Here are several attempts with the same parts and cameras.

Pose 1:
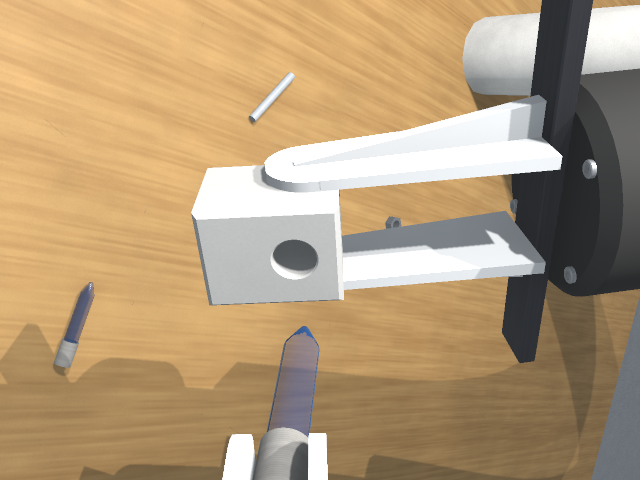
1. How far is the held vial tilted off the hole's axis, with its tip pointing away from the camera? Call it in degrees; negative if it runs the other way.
3.8
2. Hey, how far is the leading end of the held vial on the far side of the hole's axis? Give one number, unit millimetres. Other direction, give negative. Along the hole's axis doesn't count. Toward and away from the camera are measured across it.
3.9
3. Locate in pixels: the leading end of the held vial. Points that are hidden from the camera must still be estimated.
(304, 329)
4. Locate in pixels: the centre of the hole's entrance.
(294, 259)
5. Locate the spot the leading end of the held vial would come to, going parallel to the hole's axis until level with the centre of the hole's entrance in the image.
(307, 272)
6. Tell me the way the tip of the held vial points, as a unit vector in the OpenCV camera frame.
[0.07, -0.47, 0.88]

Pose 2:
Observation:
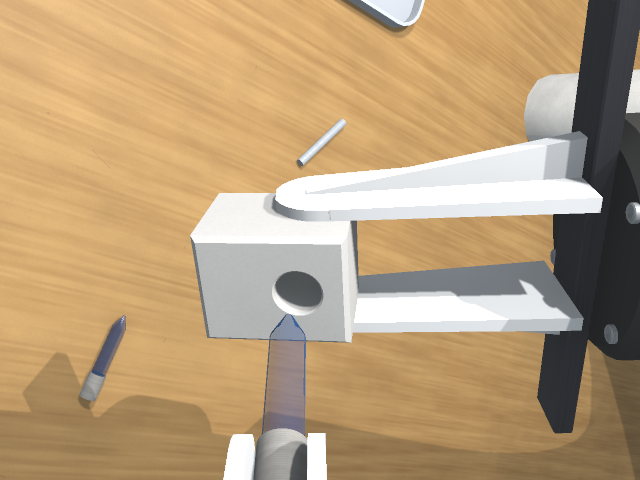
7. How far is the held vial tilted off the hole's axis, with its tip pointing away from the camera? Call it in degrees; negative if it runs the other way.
-4.0
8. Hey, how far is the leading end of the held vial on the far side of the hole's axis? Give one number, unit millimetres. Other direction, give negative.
2.0
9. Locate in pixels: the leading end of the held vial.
(288, 317)
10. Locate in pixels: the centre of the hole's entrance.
(297, 293)
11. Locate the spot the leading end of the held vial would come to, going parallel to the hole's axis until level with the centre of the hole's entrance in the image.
(294, 299)
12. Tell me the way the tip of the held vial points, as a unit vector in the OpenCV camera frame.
[-0.01, -0.55, 0.83]

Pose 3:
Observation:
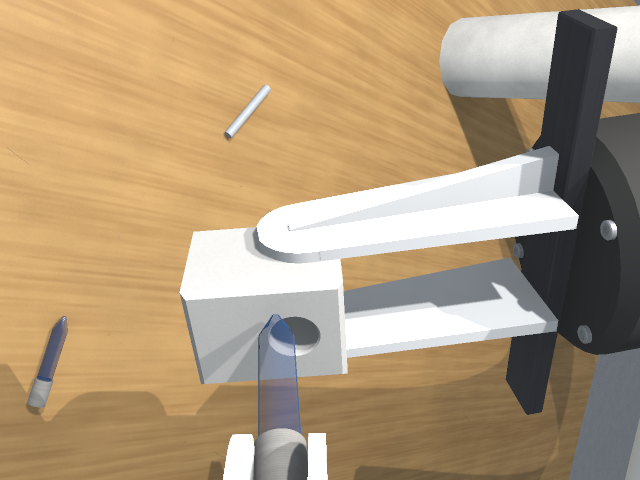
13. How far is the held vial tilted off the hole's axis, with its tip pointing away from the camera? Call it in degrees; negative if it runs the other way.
0.0
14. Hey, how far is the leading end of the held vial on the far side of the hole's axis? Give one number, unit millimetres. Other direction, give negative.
-7.1
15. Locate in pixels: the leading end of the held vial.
(275, 317)
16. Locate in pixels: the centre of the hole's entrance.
(294, 336)
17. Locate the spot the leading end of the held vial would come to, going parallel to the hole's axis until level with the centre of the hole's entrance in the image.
(275, 314)
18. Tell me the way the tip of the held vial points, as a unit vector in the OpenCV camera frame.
[-0.08, -0.55, 0.83]

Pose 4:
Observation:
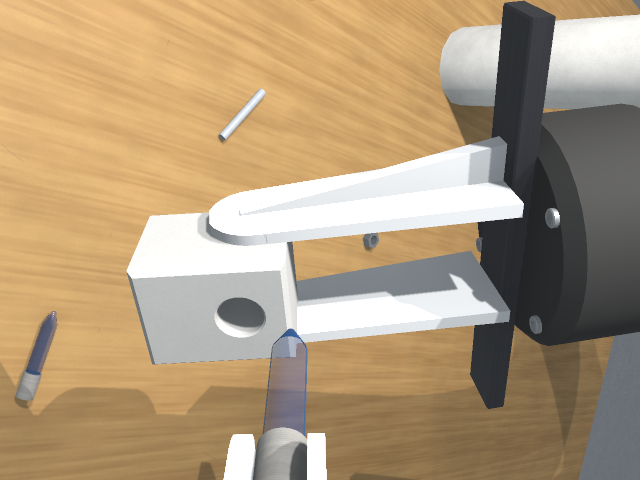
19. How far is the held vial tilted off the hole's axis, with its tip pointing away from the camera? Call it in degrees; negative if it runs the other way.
5.1
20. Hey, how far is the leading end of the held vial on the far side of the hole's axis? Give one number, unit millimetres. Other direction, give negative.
-2.4
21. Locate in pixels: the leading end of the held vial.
(290, 332)
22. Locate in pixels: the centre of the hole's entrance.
(240, 317)
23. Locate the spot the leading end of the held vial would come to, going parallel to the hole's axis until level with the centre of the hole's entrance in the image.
(291, 314)
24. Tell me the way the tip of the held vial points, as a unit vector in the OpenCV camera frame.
[0.00, -0.46, 0.89]

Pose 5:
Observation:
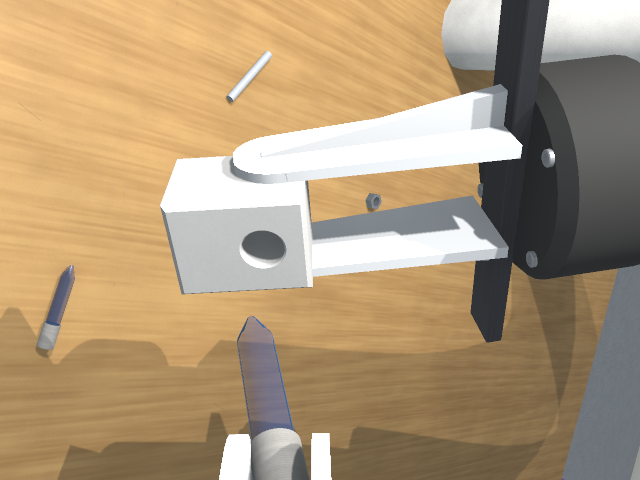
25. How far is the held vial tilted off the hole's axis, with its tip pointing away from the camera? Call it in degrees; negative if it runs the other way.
2.9
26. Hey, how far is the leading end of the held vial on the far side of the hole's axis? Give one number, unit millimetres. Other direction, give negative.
-0.7
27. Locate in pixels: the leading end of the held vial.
(251, 319)
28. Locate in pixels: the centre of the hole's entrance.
(262, 249)
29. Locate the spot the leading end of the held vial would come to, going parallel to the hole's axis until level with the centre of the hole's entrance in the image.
(259, 247)
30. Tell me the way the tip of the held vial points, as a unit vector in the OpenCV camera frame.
[-0.21, -0.54, 0.81]

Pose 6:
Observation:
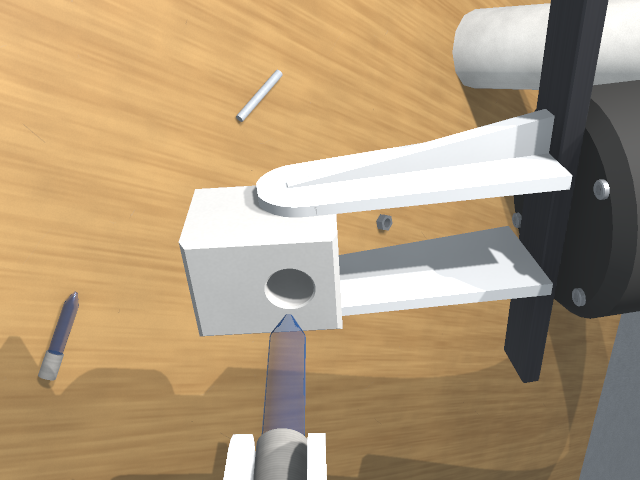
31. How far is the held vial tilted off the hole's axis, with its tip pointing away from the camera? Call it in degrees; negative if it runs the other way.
0.0
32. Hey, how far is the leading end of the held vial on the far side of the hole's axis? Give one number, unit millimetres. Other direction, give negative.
0.0
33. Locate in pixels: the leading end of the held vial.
(288, 317)
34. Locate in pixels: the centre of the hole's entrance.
(289, 289)
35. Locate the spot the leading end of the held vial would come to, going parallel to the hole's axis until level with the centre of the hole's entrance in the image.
(289, 289)
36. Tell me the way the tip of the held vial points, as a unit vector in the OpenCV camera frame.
[-0.01, -0.55, 0.83]

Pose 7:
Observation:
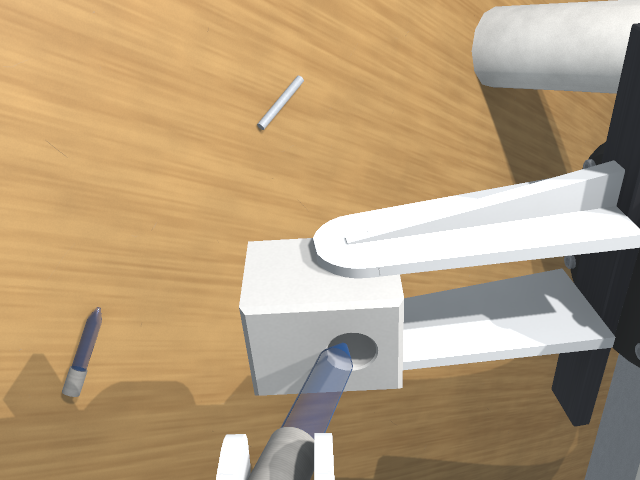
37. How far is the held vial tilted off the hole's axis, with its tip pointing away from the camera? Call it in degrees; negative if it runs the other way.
13.8
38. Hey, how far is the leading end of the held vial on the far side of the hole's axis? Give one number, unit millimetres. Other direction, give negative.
-2.6
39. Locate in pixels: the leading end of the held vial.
(343, 346)
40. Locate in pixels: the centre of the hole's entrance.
(351, 352)
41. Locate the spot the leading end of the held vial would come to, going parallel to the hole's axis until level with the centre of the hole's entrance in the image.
(343, 344)
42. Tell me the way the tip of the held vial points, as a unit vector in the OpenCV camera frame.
[0.28, -0.37, 0.88]

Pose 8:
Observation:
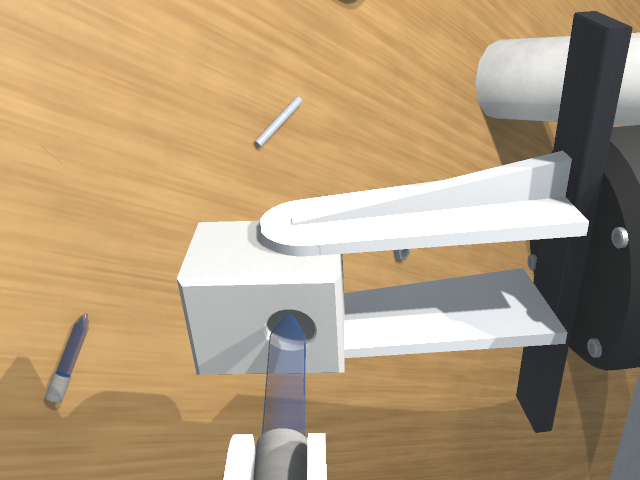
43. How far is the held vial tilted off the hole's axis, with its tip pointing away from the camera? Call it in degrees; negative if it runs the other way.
-1.7
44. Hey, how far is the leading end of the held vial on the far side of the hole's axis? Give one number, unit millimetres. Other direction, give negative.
-4.7
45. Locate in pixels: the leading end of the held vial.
(288, 317)
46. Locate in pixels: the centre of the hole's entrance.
(290, 330)
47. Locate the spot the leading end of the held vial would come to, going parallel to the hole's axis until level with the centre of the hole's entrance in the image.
(288, 315)
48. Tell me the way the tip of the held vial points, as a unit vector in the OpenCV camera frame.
[-0.01, -0.55, 0.83]
